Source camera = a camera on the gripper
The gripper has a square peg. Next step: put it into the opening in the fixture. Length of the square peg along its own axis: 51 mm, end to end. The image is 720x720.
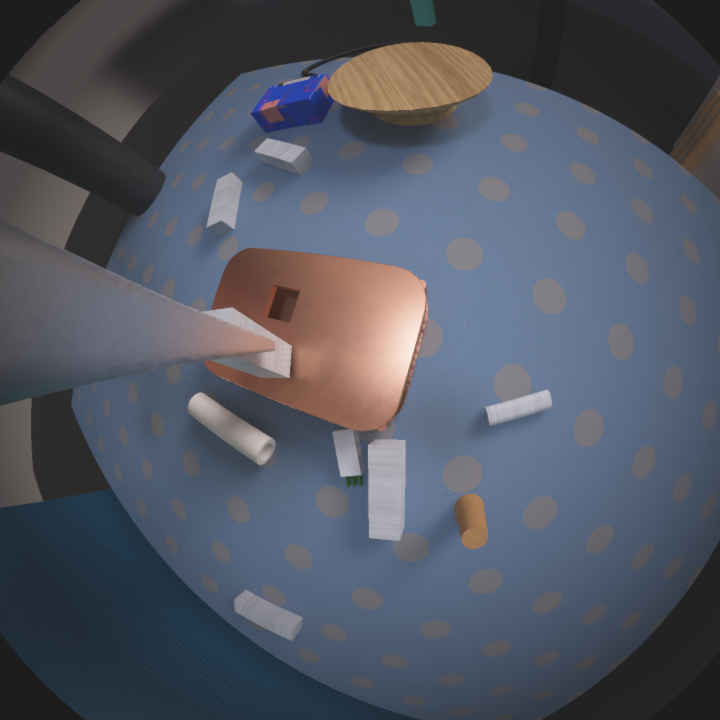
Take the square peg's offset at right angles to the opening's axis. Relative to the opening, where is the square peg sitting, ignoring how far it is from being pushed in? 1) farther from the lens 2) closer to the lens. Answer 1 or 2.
2
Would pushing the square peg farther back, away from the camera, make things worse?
No
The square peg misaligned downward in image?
Yes
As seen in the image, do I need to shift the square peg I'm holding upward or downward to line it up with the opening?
upward
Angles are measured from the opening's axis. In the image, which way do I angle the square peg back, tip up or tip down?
Tip up
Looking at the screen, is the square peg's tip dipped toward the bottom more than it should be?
Yes
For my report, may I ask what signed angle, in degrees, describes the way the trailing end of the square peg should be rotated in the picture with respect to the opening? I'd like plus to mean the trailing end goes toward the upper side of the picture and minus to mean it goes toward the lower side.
-8.4°
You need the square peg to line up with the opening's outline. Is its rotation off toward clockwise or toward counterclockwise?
It's off toward counterclockwise.
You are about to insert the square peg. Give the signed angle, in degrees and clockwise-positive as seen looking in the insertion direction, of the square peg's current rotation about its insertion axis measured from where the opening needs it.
-17.1°
